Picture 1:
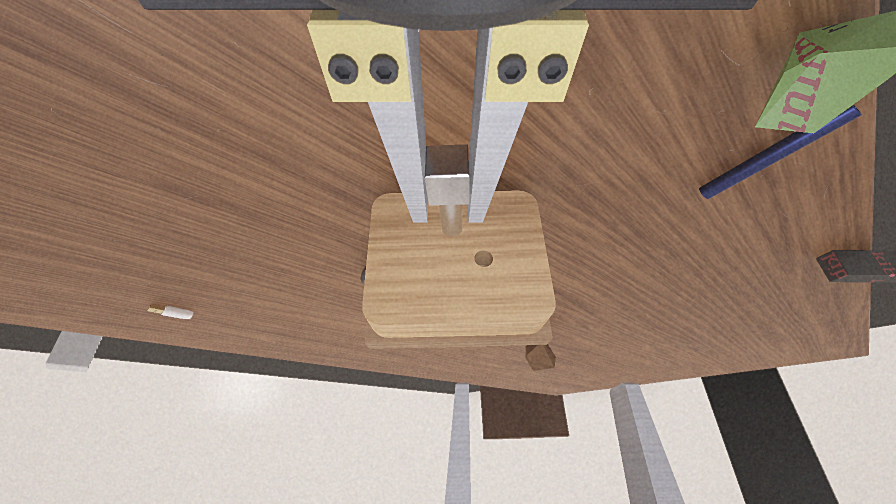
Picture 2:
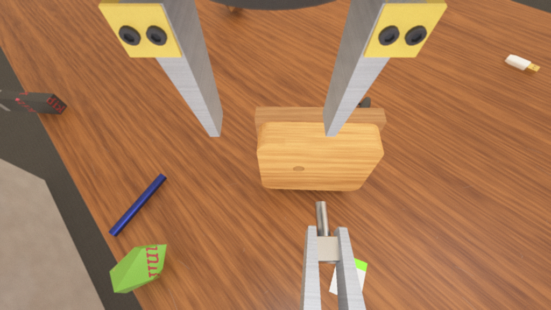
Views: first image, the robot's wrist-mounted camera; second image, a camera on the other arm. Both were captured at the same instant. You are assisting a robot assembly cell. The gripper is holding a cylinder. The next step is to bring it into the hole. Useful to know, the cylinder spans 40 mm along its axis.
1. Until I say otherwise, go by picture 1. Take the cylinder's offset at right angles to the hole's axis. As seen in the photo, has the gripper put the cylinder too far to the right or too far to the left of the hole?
It has put it too far to the left.

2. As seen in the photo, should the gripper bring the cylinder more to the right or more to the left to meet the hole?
It should bring it more to the right.

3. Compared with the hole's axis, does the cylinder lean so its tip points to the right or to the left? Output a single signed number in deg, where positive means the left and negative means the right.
-3

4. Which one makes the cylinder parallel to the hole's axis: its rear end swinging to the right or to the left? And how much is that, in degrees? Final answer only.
3° right

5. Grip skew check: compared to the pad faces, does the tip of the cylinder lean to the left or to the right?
Right
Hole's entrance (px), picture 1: (483, 258)
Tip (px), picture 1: (452, 227)
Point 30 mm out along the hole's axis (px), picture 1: (489, 225)
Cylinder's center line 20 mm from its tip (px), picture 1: (449, 198)
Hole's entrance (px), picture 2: (298, 168)
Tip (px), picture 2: (320, 203)
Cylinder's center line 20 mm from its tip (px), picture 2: (323, 230)
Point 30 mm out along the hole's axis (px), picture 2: (298, 204)
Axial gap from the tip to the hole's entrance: 28 mm
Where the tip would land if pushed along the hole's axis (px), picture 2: (318, 169)
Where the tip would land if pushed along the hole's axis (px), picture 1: (451, 258)
